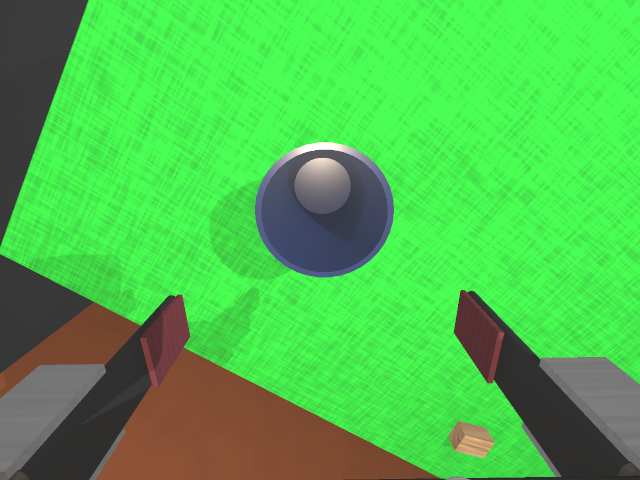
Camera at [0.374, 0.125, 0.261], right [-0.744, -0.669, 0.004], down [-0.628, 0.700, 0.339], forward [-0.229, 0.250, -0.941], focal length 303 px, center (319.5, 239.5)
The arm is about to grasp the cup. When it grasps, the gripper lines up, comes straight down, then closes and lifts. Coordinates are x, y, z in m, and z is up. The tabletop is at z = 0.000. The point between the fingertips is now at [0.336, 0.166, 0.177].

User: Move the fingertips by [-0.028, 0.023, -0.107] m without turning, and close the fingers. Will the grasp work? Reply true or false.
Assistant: false

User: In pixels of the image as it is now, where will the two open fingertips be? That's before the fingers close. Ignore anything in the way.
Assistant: [265, 271] and [390, 269]

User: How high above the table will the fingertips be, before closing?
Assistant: 0.071 m
